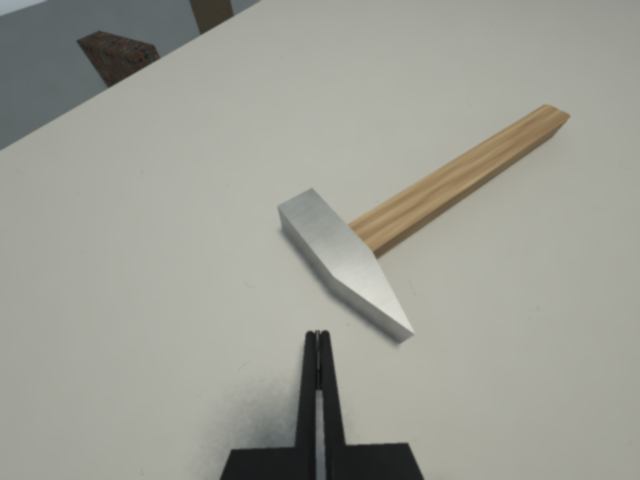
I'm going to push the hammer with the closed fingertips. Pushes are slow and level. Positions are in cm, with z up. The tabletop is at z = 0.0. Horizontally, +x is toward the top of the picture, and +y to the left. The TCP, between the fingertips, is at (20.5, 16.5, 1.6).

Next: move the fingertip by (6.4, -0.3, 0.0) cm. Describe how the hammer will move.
It slides, and turns clockwise by about 10° (seen from above).

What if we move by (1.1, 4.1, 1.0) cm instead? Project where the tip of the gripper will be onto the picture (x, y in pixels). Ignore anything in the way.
(231, 317)
